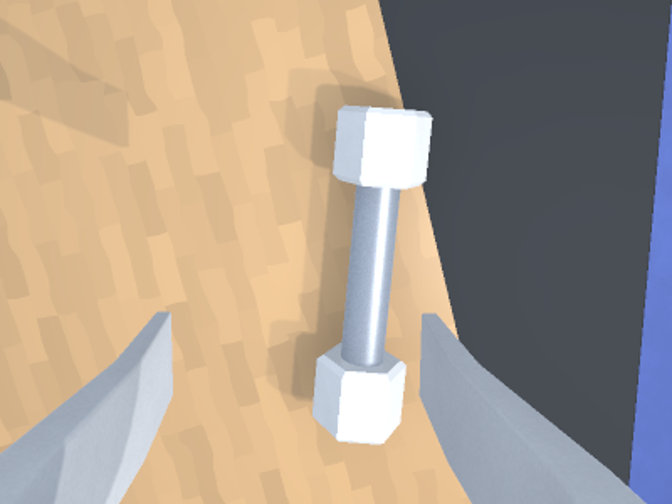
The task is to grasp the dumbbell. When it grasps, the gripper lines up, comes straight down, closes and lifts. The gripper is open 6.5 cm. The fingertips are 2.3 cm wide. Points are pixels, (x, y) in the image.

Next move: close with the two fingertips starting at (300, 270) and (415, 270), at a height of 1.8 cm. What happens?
It's held firmly, and lifts cleanly.
